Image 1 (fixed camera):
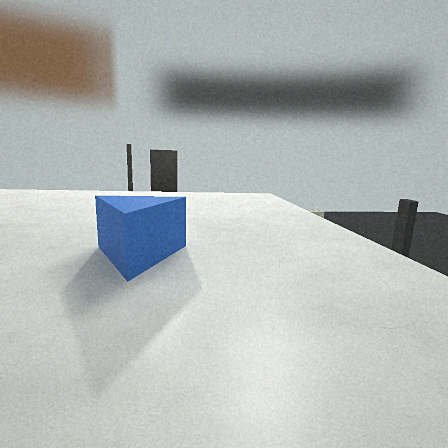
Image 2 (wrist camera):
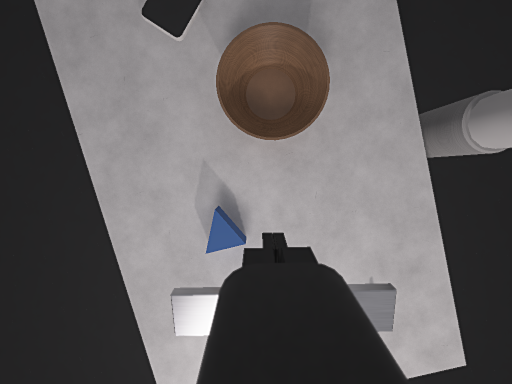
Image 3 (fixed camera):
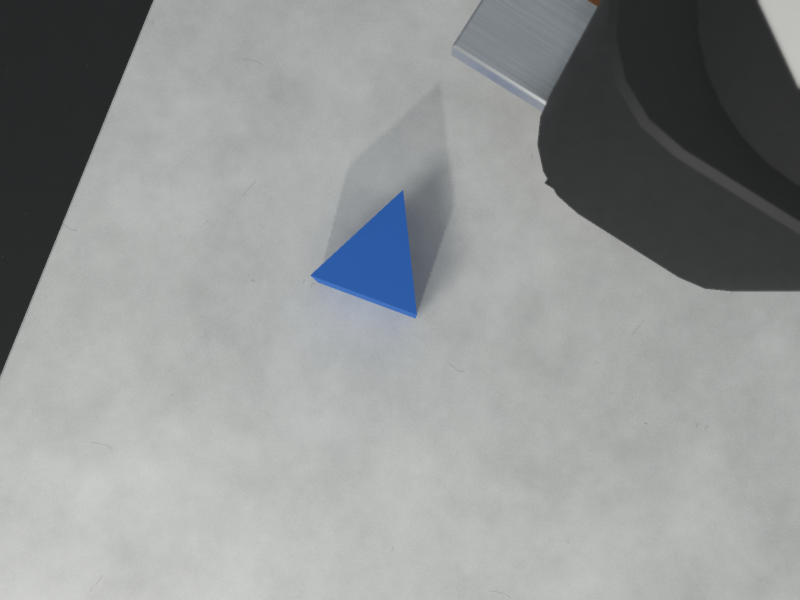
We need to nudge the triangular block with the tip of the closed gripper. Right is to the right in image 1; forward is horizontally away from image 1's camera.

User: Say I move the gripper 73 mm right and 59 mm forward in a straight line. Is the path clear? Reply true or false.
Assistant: true
